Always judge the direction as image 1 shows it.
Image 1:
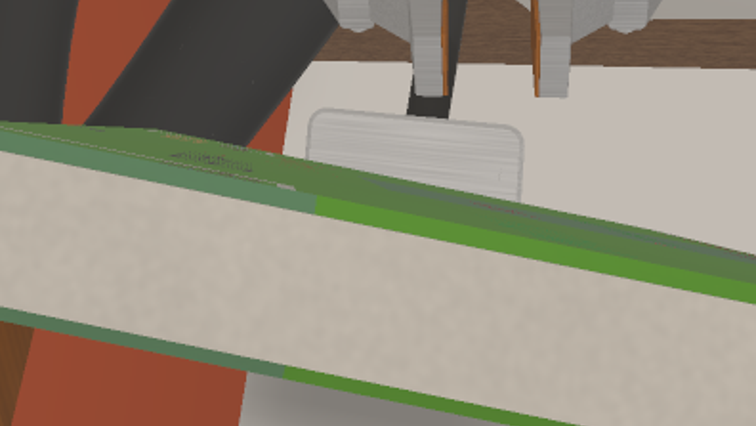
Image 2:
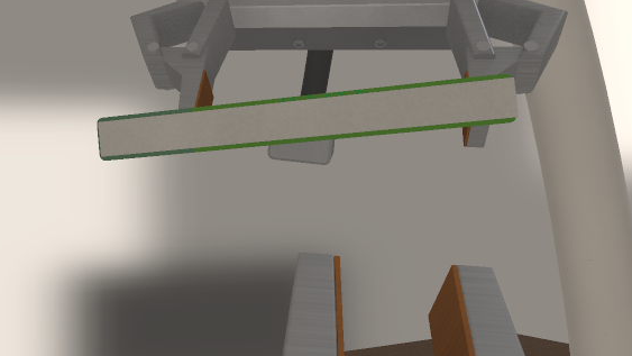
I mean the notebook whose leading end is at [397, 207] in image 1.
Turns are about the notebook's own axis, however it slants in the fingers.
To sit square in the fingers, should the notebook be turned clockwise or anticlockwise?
anticlockwise
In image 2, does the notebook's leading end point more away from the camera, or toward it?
toward
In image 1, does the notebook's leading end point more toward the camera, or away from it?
away
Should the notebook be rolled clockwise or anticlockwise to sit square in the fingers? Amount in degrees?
anticlockwise, 7 deg
